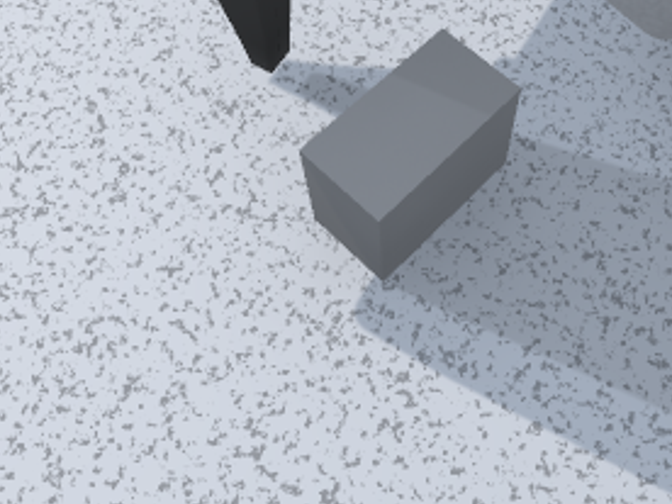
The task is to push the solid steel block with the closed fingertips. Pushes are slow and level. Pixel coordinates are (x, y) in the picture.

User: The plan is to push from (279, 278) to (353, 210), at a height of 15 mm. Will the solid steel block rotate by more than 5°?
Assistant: No.
